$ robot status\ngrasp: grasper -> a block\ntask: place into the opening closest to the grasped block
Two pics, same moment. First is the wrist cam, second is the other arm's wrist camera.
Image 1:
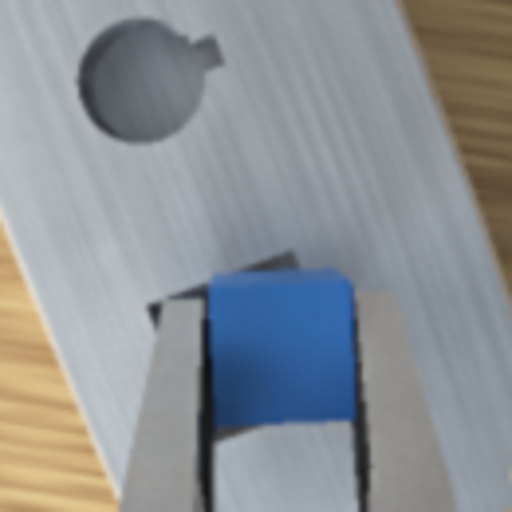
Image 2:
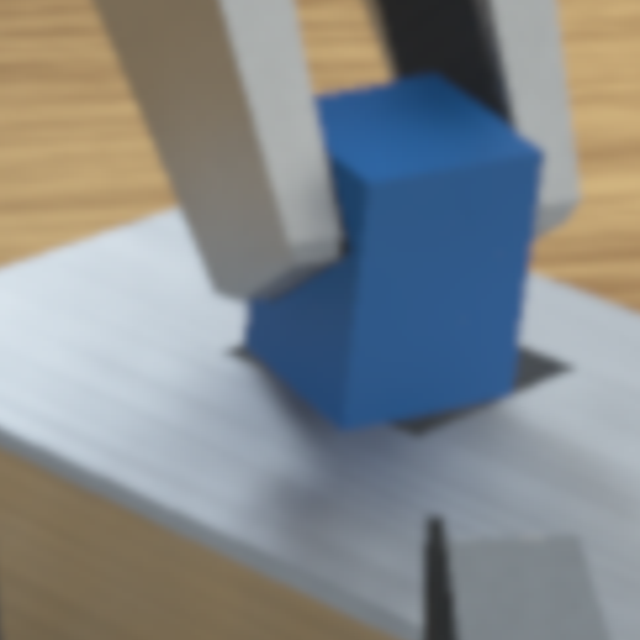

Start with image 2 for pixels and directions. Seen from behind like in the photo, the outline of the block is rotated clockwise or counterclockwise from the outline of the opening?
clockwise
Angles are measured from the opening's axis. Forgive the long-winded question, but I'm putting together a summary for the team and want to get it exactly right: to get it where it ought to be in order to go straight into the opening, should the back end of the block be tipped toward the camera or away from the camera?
Away
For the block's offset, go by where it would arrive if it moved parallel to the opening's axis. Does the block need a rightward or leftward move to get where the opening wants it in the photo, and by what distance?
Rightward, 2.0 mm
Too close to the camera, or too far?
Too close.
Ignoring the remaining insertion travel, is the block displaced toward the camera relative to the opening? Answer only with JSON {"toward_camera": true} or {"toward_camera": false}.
{"toward_camera": true}
